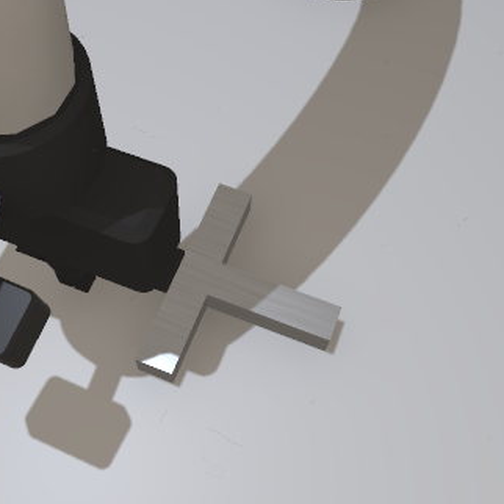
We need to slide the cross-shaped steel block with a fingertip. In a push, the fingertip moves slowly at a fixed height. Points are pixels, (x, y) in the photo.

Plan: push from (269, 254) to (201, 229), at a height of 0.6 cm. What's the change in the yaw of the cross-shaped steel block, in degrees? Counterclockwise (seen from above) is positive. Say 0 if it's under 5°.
22
